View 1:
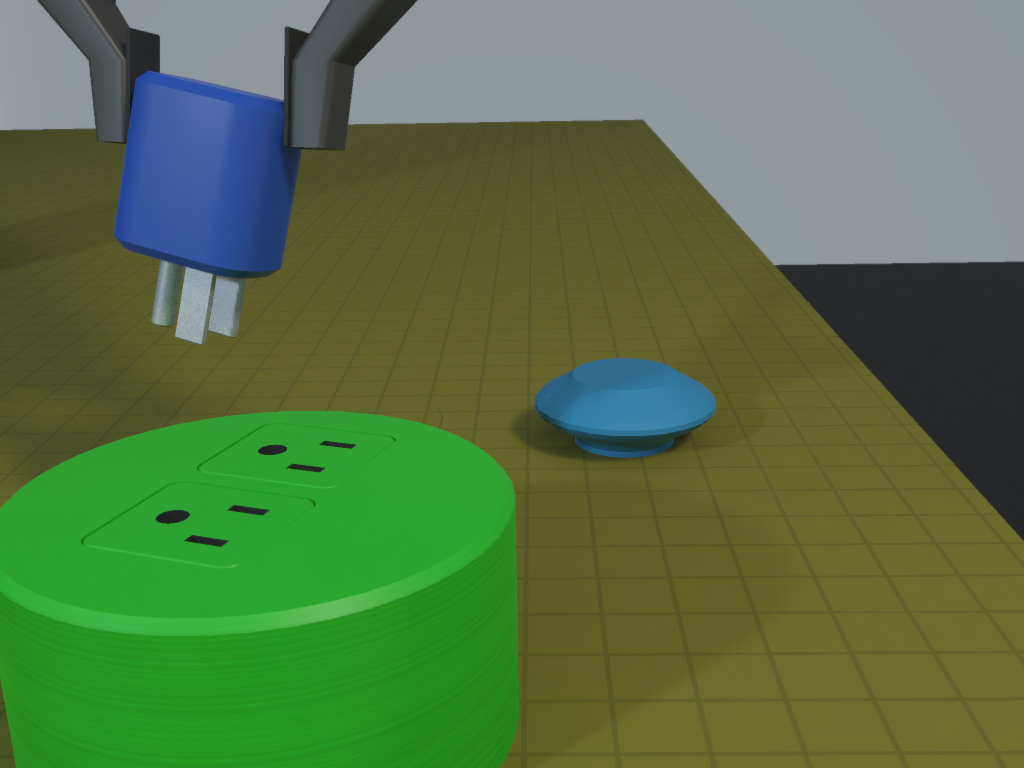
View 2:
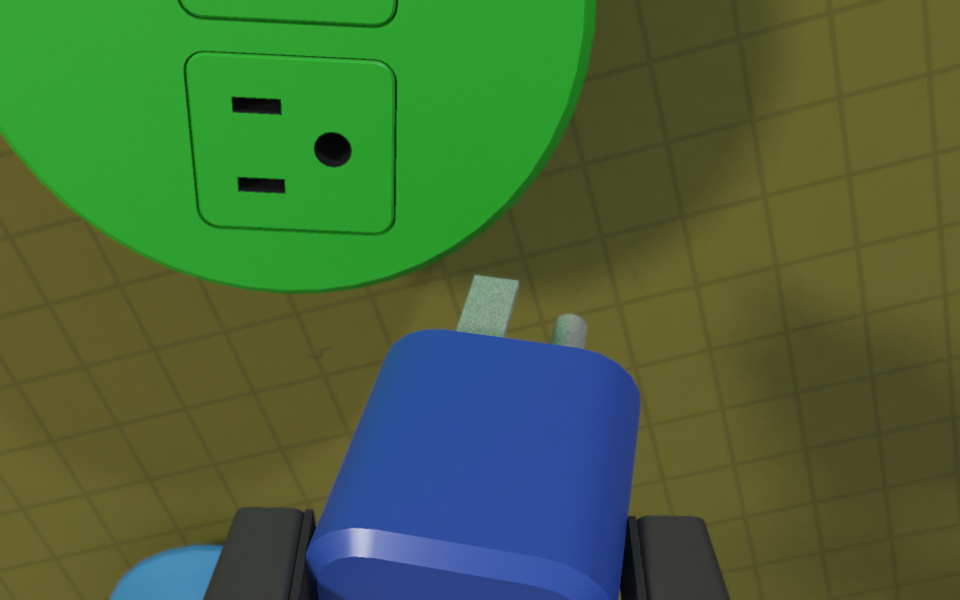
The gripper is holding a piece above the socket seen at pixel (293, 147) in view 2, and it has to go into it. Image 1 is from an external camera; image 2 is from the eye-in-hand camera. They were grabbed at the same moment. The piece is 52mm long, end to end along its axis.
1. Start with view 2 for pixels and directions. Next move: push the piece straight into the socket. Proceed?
No. Tilt the piece's back end 10 degrees right and 10 degrees towards the camera, pivoting on its tip. Shift the piece 38.0 mm left and 14.1 mm towards the camera. Then slide it straight in.
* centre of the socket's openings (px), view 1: (298, 453)
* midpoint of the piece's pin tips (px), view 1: (185, 331)
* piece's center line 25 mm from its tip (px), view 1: (204, 217)
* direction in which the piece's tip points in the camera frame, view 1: [-0.22, 0.95, 0.22]
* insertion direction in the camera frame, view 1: [0.02, 0.95, 0.31]
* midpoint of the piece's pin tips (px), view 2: (531, 319)
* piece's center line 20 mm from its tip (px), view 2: (506, 416)
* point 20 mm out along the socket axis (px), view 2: (269, 204)
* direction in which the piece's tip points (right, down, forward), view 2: [0.20, -0.62, 0.76]
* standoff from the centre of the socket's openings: 16.8 mm
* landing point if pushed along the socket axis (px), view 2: (526, 264)
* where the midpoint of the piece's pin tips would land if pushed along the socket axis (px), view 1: (193, 406)
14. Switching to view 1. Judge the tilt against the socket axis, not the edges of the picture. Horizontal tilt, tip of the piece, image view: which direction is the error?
Left
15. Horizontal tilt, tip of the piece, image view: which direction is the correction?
Right
